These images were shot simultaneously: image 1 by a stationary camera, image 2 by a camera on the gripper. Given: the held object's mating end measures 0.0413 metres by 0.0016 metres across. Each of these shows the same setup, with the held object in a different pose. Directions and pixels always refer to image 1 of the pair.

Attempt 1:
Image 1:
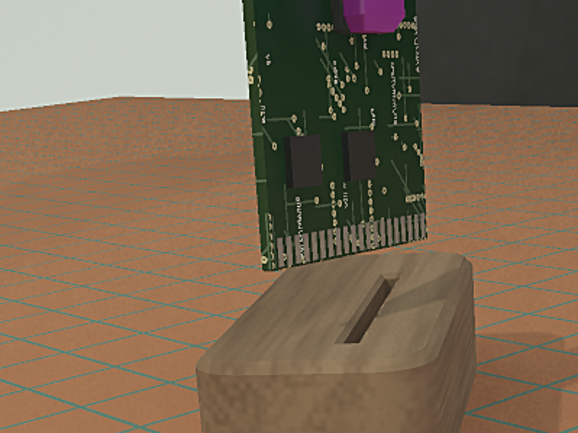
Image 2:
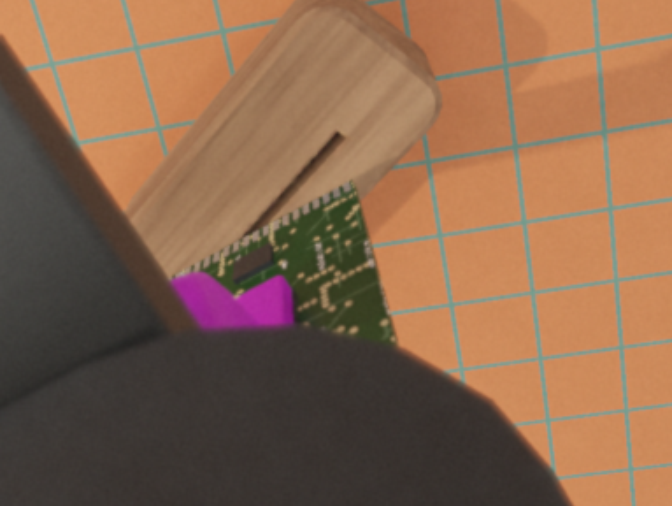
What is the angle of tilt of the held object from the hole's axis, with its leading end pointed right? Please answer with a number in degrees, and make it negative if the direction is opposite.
0
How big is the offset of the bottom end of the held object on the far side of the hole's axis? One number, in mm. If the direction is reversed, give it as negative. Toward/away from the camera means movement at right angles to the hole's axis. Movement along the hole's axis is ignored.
-1.5
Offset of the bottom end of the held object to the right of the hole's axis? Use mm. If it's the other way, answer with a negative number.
-2.3
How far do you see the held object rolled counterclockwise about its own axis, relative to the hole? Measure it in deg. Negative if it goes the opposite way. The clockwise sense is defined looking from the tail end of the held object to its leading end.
-22
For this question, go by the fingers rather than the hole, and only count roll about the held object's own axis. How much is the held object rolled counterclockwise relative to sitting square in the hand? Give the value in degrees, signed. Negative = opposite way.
0
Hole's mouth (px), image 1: x=372, y=304
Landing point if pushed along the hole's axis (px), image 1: x=355, y=308

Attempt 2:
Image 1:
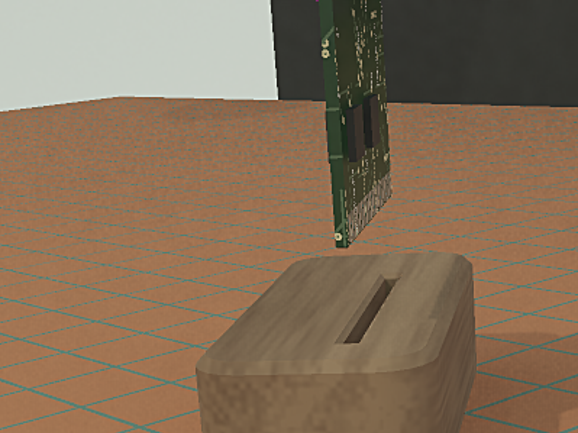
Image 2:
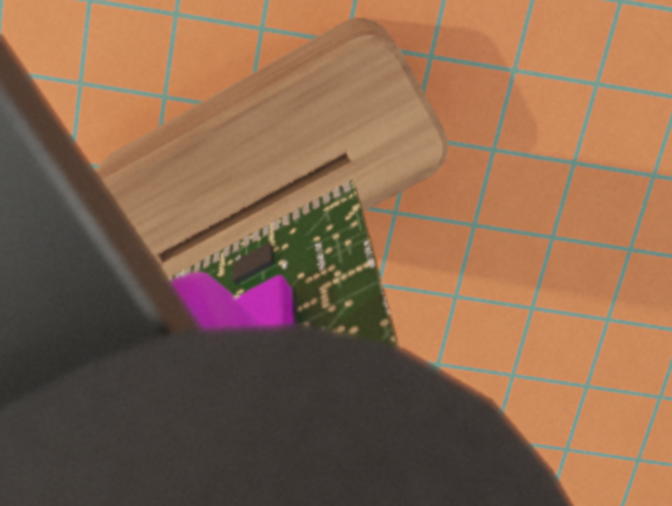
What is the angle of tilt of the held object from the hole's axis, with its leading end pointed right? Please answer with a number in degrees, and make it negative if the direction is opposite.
0
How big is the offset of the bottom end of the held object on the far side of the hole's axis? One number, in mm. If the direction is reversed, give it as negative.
0.0
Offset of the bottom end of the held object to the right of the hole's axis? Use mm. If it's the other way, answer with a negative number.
0.0
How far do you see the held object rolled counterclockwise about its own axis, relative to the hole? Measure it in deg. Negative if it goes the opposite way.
0
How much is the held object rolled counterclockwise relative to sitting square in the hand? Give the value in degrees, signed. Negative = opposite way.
0
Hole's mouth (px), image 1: x=372, y=304
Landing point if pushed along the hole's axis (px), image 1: x=372, y=304

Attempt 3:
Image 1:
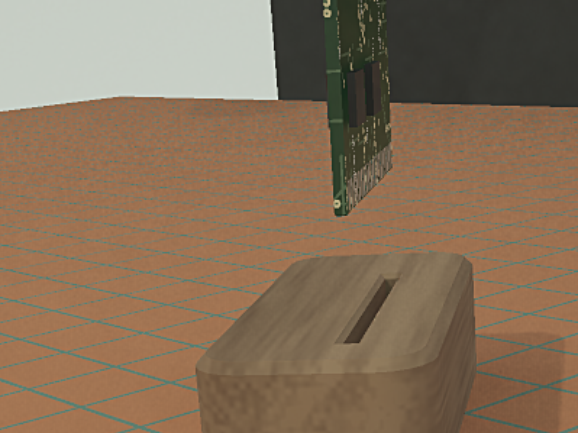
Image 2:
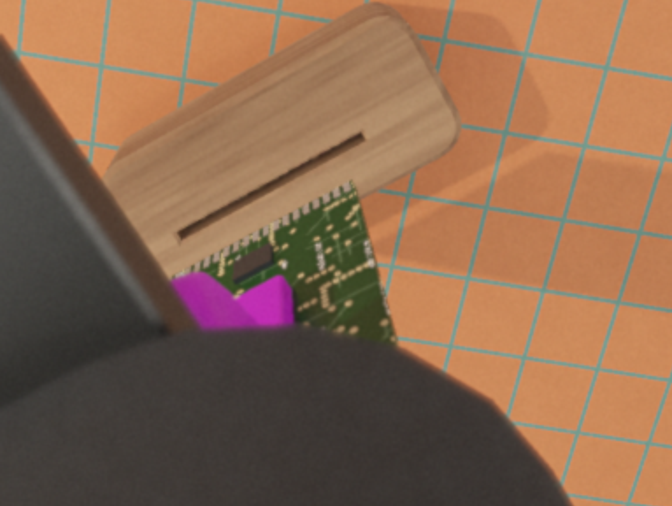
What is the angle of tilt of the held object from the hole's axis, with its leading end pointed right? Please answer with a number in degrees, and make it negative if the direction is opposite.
-1
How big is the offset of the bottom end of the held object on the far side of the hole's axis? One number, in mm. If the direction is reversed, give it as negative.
-4.2
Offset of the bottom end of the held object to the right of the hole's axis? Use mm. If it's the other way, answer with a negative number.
+0.2
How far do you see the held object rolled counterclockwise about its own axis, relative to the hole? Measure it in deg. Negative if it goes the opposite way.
0
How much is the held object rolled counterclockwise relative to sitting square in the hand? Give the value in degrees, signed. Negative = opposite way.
0
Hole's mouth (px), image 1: x=372, y=304
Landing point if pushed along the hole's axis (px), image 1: x=373, y=311
